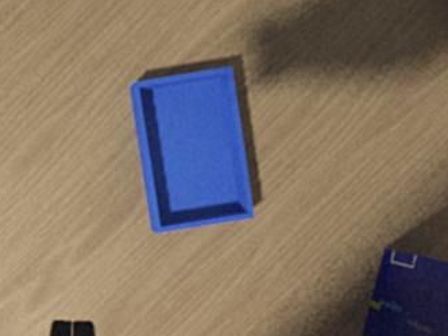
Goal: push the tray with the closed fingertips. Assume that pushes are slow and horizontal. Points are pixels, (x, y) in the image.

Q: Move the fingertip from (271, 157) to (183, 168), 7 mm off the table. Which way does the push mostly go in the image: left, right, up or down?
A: left

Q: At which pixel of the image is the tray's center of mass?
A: (188, 151)

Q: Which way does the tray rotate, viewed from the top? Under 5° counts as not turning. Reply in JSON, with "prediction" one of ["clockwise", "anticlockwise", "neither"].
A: {"prediction": "clockwise"}
